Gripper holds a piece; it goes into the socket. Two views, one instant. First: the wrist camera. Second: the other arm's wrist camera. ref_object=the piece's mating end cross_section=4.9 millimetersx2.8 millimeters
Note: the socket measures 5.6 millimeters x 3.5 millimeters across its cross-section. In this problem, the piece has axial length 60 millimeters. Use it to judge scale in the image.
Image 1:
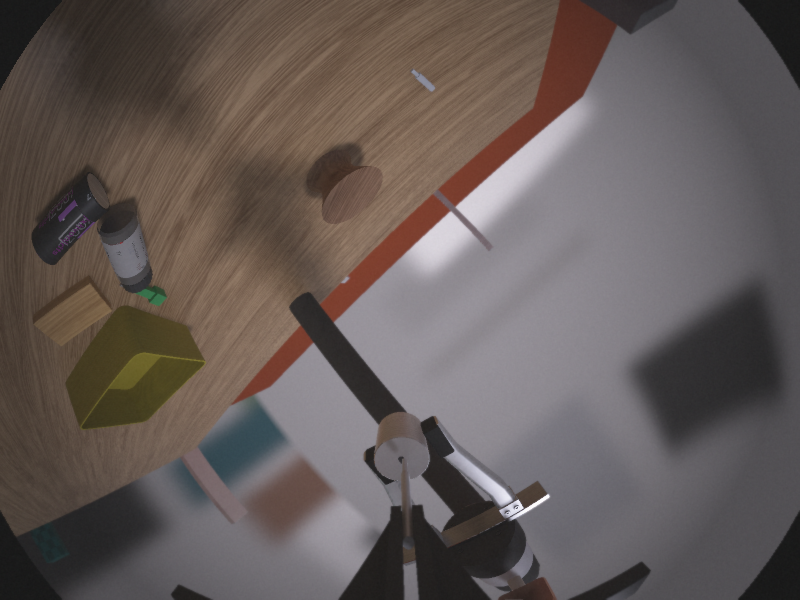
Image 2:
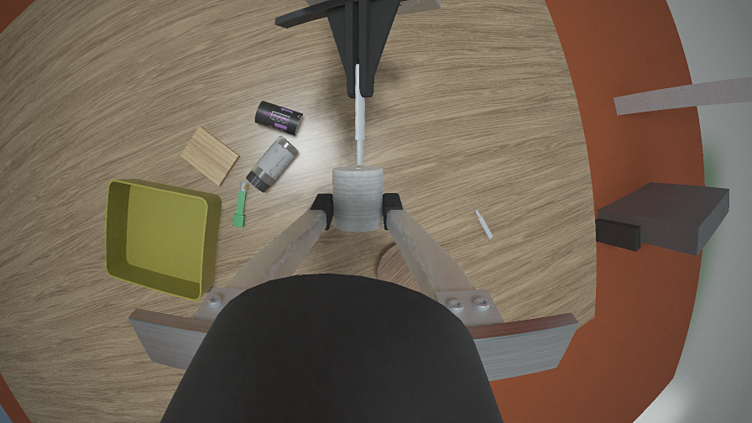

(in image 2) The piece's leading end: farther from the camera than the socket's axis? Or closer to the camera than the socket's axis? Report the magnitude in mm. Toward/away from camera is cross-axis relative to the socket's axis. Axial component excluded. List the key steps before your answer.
Image 2: leading end at (360, 164), socket at (358, 168)
Image 1: leading end at (404, 461), socket at (402, 460)
Let g be the gap along the axis, d the offset away from image 2's camera, and s the offset to the right in image 2
s ≈ 1.2 mm
In image 2 it looks 2.3 mm out along the axis: 0.99 g + 0.11 d = 2.3
In image 1 it looks 0.8 mm out along the axis: 0.54 g - 0.72 d - 0.43 s = 0.8
Solving: g = 2.3 mm, d = -0.1 mm
So: 0.1 mm closer

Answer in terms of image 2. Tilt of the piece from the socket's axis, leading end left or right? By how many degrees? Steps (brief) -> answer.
Leading end at (360, 164)
30 mm back along its center line: (360, 114)
If it were straight, that would be at (360, 114)
The difference has a component of 0.0 px right
At about 1.71 px/mm, that's 0.0 / 1.71 = 0.0 mm
Its back end leans asin(0.0 / 30) = 0° that way
So: 0°

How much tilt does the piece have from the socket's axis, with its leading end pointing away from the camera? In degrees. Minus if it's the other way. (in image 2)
0
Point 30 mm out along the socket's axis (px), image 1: (403, 493)
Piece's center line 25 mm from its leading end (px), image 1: (405, 489)
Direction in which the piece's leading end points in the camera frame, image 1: [-0.01, 0.00, 1.00]
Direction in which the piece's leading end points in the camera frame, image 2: [-0.01, 0.97, 0.25]
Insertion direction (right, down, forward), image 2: [-0.01, 0.97, 0.25]
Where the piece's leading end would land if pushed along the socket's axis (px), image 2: (360, 168)
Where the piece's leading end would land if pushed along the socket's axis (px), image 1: (404, 459)
